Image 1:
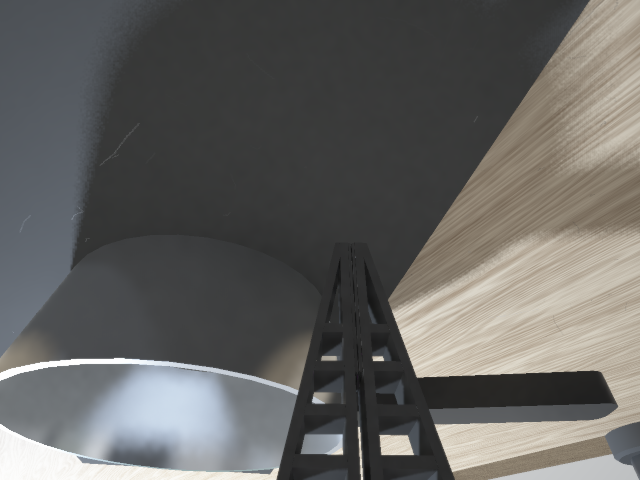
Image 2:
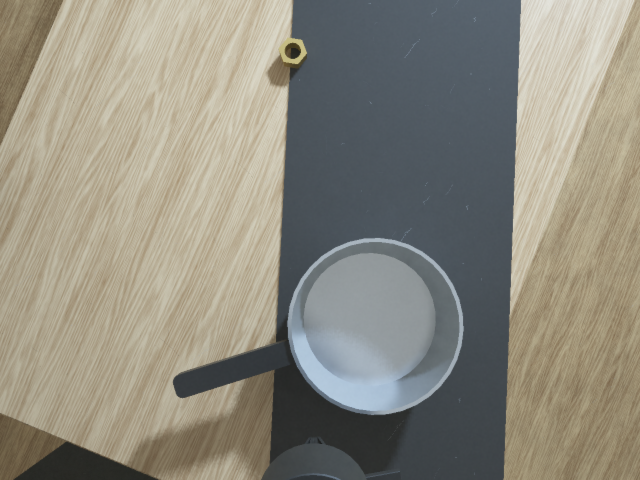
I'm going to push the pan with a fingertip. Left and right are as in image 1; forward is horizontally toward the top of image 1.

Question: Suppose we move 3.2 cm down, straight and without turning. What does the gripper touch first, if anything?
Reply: Nothing

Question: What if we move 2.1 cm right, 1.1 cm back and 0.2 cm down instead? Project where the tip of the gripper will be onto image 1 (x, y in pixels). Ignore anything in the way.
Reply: (409, 273)

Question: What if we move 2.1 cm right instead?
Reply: (415, 256)

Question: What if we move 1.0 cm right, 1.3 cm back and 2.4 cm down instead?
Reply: (371, 227)

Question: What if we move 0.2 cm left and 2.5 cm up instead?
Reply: (344, 327)
